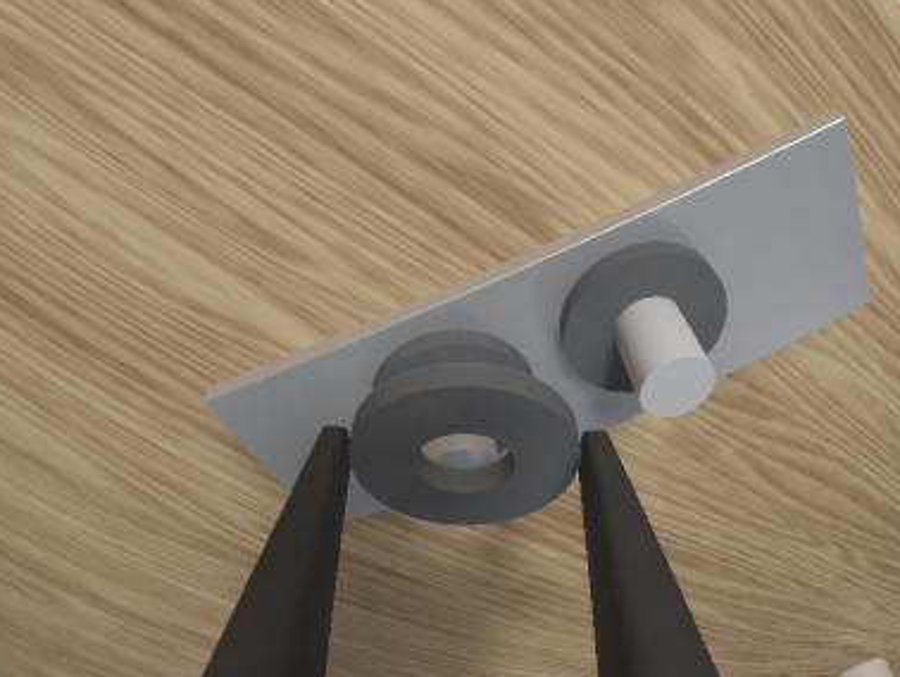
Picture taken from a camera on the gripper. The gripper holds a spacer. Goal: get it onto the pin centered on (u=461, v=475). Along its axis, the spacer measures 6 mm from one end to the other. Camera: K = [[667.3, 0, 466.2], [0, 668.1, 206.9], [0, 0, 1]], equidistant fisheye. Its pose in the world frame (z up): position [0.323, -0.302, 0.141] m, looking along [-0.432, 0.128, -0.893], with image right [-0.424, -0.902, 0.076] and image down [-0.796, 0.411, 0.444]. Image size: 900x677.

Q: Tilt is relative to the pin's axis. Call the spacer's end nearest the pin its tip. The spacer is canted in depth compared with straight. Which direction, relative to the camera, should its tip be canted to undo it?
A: Away from the camera
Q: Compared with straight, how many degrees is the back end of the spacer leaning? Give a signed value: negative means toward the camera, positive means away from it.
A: +4°
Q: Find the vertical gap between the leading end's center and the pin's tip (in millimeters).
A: 13.7 mm
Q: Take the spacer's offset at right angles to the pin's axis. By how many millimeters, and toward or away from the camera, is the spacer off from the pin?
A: 26.9 mm toward the camera.
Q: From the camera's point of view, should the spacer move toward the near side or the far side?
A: Toward the far side.
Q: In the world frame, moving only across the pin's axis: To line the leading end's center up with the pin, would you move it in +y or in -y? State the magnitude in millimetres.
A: +y, 11.3 mm
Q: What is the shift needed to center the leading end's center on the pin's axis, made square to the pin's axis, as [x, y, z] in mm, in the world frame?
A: [-24.4, 11.3, 0.0]
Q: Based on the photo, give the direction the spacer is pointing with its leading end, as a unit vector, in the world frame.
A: [0.04, -0.11, -0.99]
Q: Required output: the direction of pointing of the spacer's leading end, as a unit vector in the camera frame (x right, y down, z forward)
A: [0.01, -0.51, 0.86]
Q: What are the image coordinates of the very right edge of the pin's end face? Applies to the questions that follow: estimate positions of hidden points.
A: (499, 471)
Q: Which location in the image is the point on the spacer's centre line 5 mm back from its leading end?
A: (464, 459)
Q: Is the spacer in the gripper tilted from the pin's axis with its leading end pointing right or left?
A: right
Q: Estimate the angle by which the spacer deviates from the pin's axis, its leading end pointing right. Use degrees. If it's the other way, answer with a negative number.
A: 5
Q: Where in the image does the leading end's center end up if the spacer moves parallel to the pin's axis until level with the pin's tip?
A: (460, 393)
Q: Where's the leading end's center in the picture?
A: (464, 440)
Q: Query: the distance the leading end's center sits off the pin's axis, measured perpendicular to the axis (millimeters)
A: 26.9 mm
